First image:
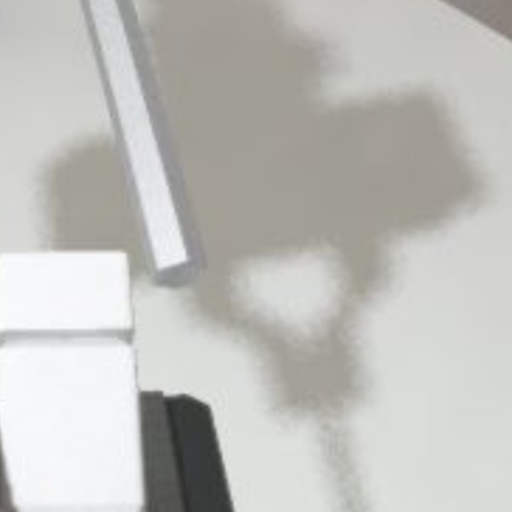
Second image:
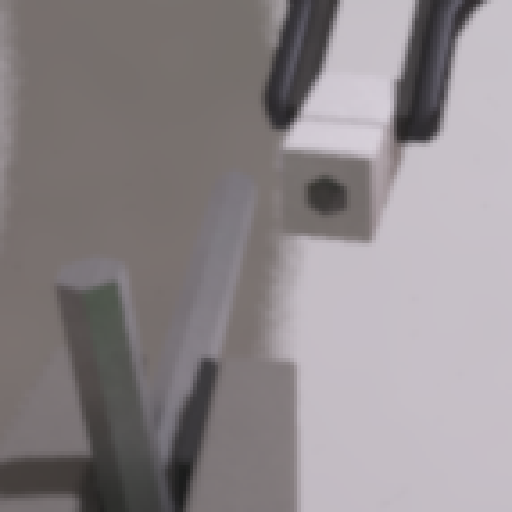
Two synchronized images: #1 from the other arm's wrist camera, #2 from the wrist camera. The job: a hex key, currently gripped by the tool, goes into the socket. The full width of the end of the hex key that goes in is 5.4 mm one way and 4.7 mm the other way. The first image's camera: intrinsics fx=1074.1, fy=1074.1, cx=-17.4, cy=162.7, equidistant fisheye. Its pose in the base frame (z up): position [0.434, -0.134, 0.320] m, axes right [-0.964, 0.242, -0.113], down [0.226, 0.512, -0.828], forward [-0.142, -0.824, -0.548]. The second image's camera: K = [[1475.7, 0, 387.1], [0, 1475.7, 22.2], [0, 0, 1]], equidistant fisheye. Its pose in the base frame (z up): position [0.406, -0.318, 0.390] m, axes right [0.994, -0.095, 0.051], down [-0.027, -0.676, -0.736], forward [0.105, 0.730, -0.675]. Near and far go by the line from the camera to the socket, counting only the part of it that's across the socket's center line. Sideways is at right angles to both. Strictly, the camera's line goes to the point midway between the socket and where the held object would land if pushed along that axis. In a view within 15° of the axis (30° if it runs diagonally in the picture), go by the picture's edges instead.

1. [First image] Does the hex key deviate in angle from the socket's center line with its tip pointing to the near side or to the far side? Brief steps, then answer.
Tip at (180, 277)
30 mm back along its center line: (111, 21)
If it were straight, that would be at (151, 31)
The difference has a component of 16.3 px to the near side
At about 6.48 px/mm, that's 16.3 / 6.48 = 2.5 mm
Its tail end leans asin(2.5 / 30) = 5° that way, so its tip points to the far side
=> far side

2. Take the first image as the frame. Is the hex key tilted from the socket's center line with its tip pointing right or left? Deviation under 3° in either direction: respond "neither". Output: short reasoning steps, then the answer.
Tip at (180, 277)
30 mm back along its center line: (111, 21)
If it were straight, that would be at (151, 31)
The difference has a component of 39.4 px left
At about 9.47 px/mm, that's 39.4 / 9.47 = 4.2 mm
Its tail end leans asin(4.2 / 30) = 8° that way, so its tip points right
=> right

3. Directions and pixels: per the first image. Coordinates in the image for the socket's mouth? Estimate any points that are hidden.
(60, 285)

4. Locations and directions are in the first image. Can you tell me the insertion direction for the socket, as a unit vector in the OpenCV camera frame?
[-0.01, 0.81, -0.59]

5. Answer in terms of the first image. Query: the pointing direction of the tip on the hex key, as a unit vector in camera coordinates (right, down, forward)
[0.14, 0.84, -0.53]

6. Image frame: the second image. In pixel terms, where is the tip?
(236, 188)

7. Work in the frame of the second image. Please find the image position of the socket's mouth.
(326, 196)

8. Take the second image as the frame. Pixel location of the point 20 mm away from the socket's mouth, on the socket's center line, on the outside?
(288, 283)

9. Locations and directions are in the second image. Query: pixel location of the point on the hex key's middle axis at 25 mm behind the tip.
(209, 287)

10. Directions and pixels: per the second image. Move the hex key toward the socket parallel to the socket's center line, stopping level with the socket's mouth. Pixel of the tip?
(237, 186)

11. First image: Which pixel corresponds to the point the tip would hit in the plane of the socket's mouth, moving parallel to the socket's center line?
(181, 282)

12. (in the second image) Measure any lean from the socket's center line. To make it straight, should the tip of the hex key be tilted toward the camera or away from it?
The tip should be tilted 7° toward the camera.

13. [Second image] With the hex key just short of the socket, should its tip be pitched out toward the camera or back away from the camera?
Out toward the camera

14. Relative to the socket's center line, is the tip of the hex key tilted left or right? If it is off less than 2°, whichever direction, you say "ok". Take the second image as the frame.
left

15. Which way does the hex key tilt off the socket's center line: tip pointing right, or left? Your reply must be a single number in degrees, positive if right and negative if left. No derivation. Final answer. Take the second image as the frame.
-6
